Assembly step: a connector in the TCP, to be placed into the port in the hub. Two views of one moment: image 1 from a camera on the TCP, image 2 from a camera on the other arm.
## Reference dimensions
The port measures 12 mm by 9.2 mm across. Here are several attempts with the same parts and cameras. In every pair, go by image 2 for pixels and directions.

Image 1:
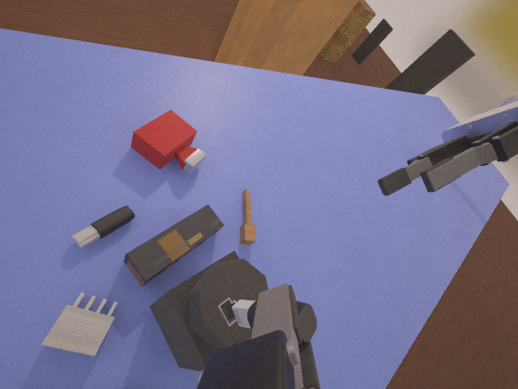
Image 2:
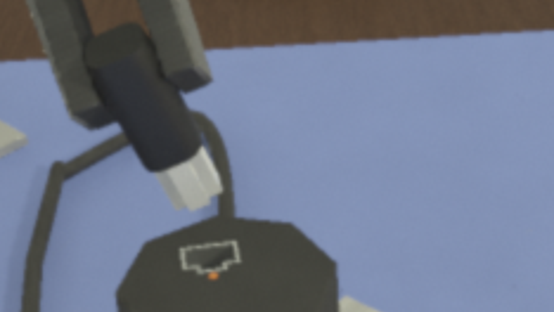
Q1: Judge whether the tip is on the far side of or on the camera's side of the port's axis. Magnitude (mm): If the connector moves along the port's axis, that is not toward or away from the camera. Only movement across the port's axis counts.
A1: 2 mm to the far side

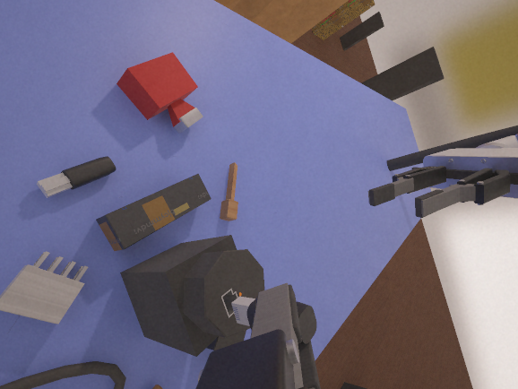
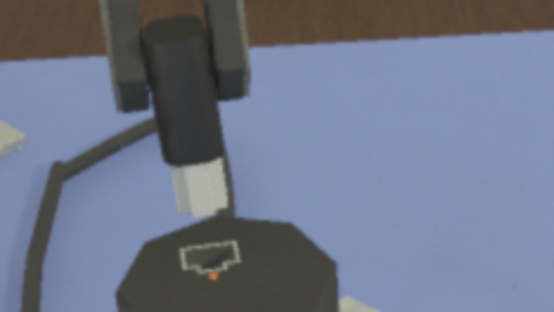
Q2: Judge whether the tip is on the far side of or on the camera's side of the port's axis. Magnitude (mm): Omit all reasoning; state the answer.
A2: 4 mm to the far side

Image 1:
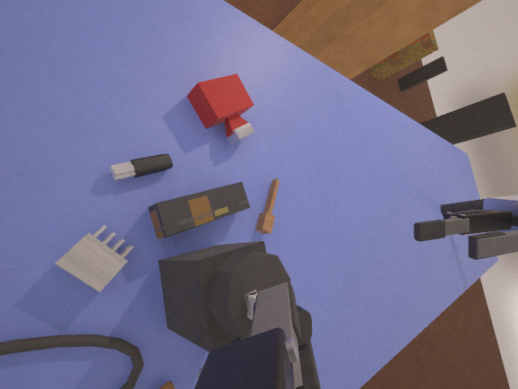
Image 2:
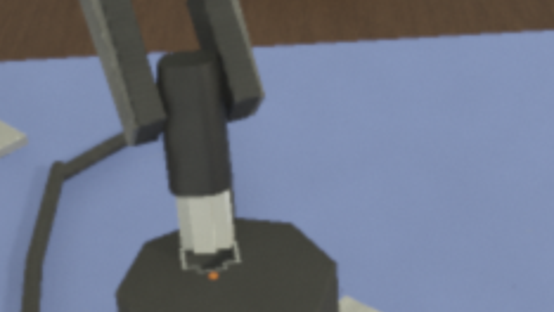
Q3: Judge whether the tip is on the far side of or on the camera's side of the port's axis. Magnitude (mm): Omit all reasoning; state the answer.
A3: 2 mm to the far side

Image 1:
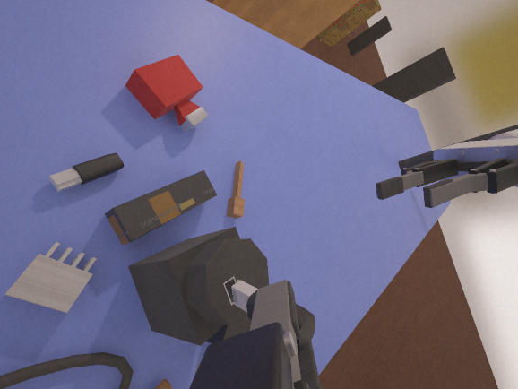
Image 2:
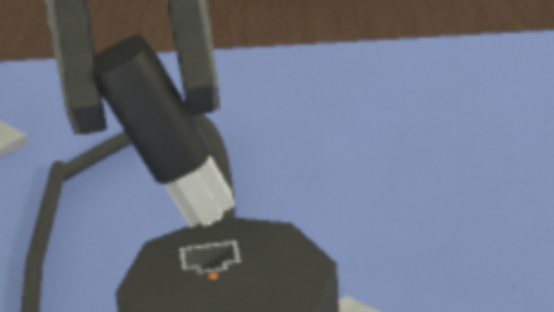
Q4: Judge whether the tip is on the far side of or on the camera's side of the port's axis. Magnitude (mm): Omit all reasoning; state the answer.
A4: 4 mm to the far side

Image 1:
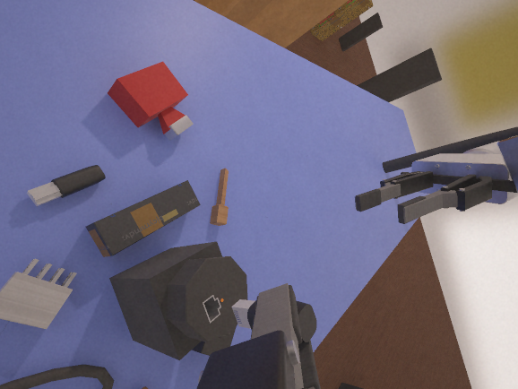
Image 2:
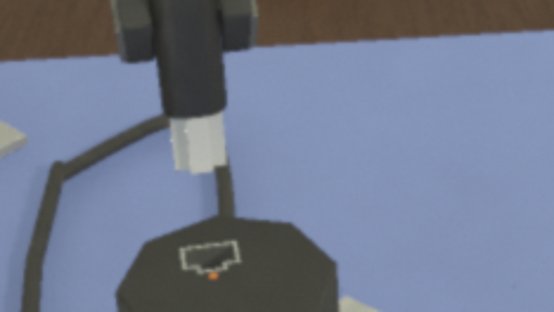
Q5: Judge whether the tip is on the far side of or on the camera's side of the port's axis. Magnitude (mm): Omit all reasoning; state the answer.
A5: 0 mm

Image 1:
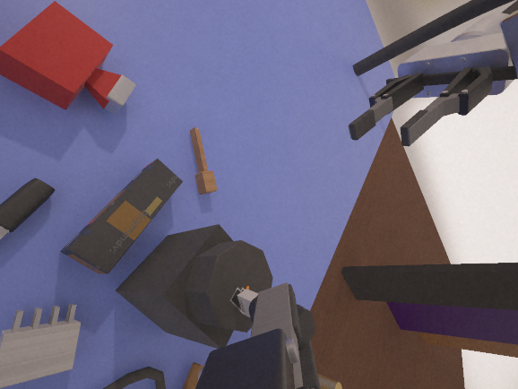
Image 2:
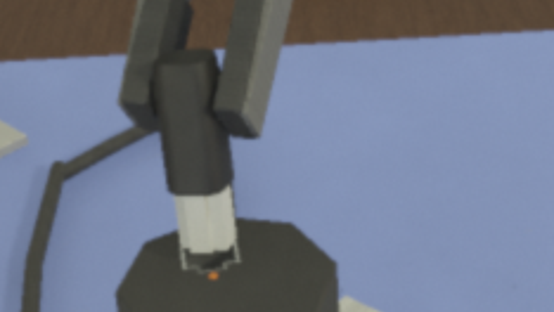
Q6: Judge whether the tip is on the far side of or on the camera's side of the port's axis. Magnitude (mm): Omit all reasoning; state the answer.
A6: 0 mm
